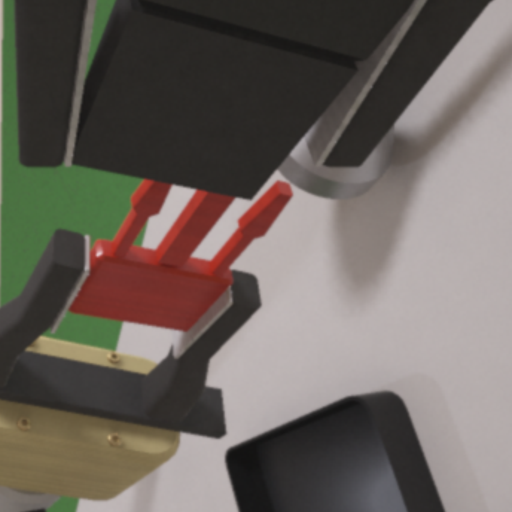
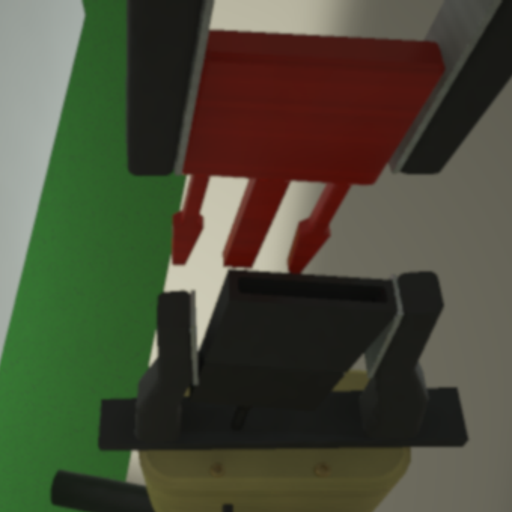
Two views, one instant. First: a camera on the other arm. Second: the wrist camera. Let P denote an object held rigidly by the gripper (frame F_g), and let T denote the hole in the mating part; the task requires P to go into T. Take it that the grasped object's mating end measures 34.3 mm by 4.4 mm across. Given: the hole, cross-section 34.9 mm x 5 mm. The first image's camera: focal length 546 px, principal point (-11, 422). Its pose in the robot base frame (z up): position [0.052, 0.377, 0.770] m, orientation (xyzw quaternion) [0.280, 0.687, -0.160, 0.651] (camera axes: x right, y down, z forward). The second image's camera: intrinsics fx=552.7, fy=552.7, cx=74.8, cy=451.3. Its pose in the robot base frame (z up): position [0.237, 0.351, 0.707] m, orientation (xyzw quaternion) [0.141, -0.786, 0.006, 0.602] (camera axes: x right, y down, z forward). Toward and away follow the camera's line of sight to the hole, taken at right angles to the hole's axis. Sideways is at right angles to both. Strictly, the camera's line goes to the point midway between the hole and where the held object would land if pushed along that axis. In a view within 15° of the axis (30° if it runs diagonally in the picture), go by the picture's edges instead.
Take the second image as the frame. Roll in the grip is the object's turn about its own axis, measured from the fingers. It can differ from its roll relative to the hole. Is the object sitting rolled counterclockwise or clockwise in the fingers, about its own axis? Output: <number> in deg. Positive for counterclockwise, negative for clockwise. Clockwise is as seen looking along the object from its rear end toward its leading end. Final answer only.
-4

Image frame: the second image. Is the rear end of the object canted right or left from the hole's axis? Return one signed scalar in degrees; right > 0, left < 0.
+1

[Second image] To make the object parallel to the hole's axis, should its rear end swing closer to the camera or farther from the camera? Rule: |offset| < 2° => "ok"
ok

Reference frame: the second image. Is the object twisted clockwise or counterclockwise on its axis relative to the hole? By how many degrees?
counterclockwise, 1°

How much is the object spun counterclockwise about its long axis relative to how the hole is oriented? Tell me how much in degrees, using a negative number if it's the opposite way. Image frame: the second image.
+1
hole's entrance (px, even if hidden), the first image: (159, 166)
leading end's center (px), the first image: (229, 175)
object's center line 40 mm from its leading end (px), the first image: (141, 295)
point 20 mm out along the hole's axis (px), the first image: (117, 238)
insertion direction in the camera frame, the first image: [0.22, -0.43, -0.88]
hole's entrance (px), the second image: (312, 289)
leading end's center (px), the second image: (236, 262)
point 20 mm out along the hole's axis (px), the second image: (351, 224)
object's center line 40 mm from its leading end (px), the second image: (302, 99)
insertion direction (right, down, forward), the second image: [0.00, 0.40, 0.92]
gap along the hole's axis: 2.2 mm
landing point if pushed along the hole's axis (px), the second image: (234, 268)
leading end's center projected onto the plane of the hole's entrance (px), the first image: (236, 166)
